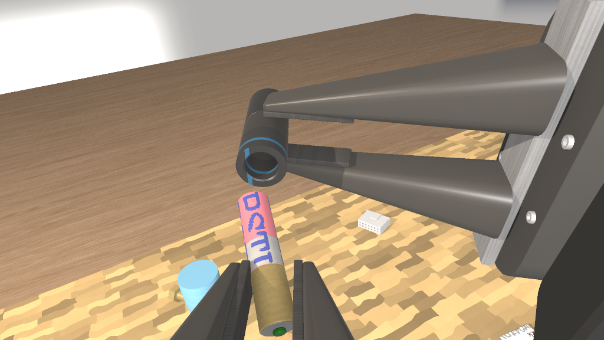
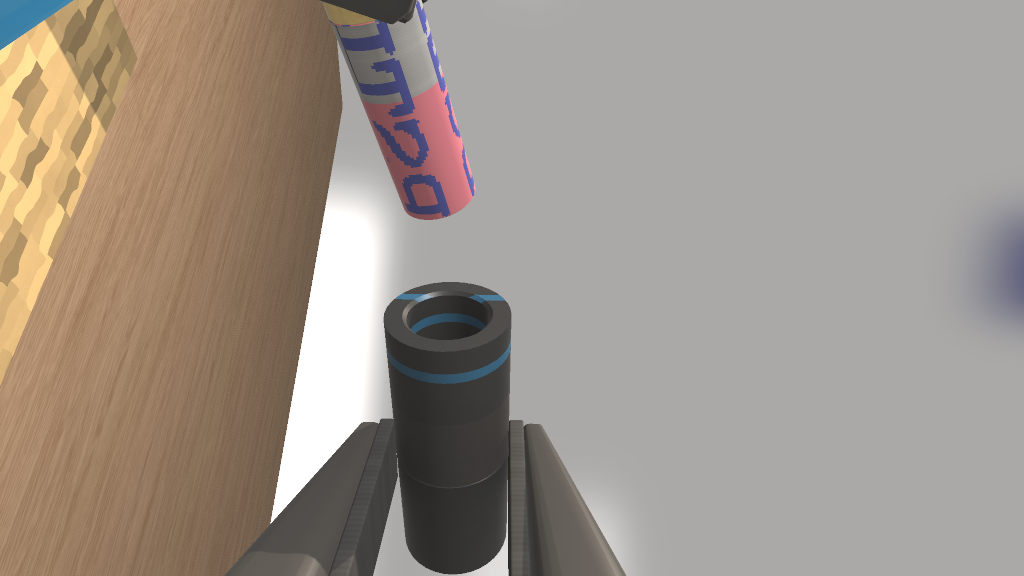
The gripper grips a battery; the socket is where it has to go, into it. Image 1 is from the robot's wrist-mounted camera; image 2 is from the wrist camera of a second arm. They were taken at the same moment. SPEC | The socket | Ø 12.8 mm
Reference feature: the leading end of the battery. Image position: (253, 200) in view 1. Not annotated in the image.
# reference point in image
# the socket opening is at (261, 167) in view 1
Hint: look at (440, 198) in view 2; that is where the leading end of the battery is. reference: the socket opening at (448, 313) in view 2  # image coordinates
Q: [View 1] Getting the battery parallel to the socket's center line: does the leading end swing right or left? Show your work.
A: Leading end at (253, 200)
30 mm back along its center line: (269, 281)
If it were straight, that would be at (242, 271)
The difference has a component of 28.1 px right
At about 3.52 px/mm, that's 28.1 / 3.52 = 8.0 mm
Its back end leans asin(8.0 / 30) = 15° that way, so its leading end points left
Answer: right
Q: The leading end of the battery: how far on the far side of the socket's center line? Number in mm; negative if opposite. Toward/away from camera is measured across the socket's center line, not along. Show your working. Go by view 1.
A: View 1: leading end at (253, 200), socket at (261, 167)
View 2: leading end at (440, 198), socket at (448, 313)
Let g be the gap along the axis, d the offset away from view 1's camera, and s the offset to the right in view 1
s ≈ -1.4 mm
In view 1 it looks 11.7 mm out along the axis: 0.59 g + 0.81 d + 0.01 s = 11.7
In view 2 it looks 16.3 mm out along the axis: 0.84 g + 0.15 d - 0.52 s = 16.3
Solving: g = 18.3 mm, d = 1.1 mm
Answer: 1.1
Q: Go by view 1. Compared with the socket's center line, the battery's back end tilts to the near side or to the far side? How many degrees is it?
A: far side, 10 degrees
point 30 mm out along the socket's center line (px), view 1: (254, 222)
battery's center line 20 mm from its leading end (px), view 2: (394, 64)
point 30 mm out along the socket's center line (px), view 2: (440, 120)
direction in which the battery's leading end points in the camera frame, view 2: [0.19, 0.70, 0.69]
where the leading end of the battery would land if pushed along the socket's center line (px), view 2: (444, 308)
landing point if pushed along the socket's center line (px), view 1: (257, 168)
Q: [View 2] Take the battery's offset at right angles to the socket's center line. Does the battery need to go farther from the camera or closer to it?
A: Closer to the camera, by 1.6 mm.
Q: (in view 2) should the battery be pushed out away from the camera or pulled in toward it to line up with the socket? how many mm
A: pulled in toward the camera, 1.6 mm
